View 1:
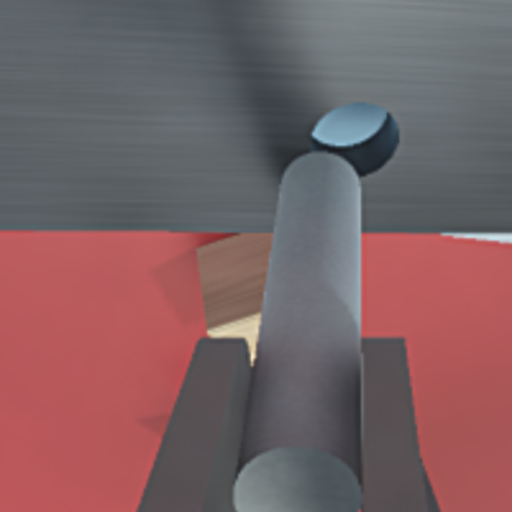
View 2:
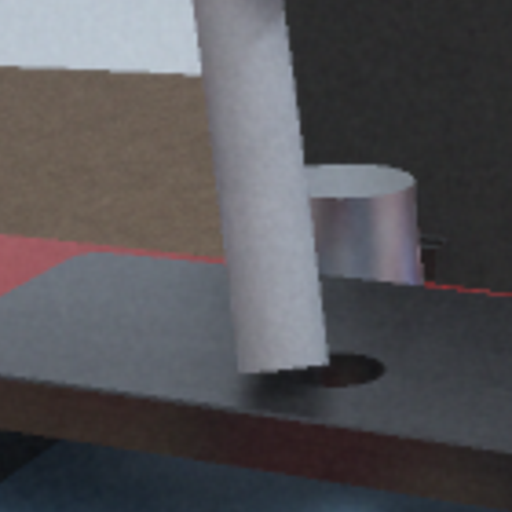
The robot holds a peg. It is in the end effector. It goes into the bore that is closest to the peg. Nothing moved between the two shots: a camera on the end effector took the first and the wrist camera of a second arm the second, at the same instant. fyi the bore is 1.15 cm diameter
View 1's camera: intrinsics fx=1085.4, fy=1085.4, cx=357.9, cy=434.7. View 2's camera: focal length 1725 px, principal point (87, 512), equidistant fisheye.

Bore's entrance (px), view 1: (355, 141)
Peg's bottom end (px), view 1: (320, 190)
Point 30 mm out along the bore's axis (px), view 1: (402, 306)
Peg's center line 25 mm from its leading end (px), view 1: (314, 277)
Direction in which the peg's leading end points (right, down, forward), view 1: [0.00, -0.57, 0.82]
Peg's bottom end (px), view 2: (283, 368)
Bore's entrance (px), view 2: (336, 369)
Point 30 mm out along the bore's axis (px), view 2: (330, 119)
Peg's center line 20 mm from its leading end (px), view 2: (263, 195)
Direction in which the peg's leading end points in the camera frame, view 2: [0.12, 0.99, 0.09]
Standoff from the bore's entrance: 1.9 mm
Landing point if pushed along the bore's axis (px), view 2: (284, 383)
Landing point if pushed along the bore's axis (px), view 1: (318, 181)
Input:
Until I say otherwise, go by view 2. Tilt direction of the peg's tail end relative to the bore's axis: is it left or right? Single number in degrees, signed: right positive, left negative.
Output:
-5
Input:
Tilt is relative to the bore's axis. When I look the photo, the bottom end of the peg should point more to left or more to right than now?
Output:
left
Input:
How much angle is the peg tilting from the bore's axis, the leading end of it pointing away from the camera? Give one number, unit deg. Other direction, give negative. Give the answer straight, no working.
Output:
-19
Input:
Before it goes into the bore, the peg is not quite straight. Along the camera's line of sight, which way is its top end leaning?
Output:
Away from the camera
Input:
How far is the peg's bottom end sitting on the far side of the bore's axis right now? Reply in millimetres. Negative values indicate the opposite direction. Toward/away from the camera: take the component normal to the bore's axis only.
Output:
-4.3
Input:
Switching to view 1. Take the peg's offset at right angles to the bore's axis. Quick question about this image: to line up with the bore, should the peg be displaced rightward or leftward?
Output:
It should be displaced rightward.
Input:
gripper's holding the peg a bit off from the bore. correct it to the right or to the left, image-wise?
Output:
to the right
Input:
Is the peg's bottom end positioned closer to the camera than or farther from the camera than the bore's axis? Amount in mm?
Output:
4.6 mm farther
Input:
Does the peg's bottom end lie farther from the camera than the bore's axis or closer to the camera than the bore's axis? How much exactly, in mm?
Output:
4.6 mm farther
